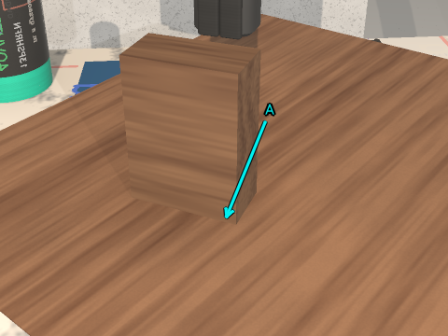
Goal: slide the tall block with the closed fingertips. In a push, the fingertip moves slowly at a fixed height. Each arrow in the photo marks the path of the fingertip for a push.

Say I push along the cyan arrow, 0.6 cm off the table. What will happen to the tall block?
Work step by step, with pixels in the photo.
The push goes from [265, 122] to [226, 216].
In the photo, it goes mostly down.
The center of mass is at [191, 128]. Projected to the push's height, it's at [193, 183].
The push's line passes right of the center of mass.
Pushing down, right of the center of mass, turns it clockwise.
Answer: It slides, and turns clockwise by about 60° (seen from above).
